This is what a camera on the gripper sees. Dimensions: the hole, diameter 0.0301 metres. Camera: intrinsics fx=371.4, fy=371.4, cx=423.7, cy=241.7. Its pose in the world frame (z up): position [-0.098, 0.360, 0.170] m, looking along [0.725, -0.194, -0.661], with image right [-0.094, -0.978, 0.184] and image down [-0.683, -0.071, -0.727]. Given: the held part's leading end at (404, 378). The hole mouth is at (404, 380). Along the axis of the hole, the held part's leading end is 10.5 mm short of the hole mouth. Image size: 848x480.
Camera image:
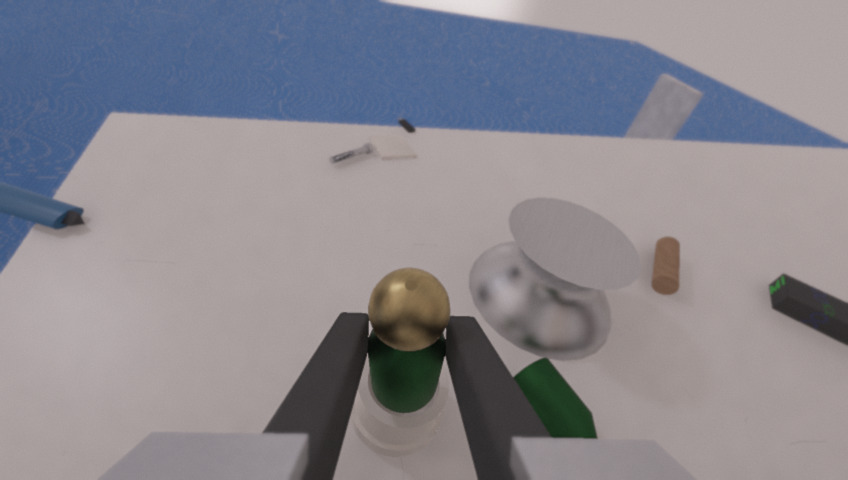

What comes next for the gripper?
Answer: Swing the held part's top 5° right and 8° away from the camera, pivoting on its lower end. Shift the held part 5.0 mm away from the camera. Then push it straight in.
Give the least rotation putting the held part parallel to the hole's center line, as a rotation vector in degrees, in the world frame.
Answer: [7, 6, 0]
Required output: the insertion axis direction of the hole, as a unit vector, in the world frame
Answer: [0.00, 0.00, -1.00]
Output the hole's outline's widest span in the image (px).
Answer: 73
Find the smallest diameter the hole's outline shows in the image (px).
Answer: 68
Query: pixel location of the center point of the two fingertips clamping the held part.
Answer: (407, 334)
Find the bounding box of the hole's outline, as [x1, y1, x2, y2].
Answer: [367, 347, 439, 417]
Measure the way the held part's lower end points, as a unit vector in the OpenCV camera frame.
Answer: [-0.07, 0.66, 0.75]
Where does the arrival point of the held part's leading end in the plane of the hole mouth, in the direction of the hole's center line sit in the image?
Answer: (400, 391)
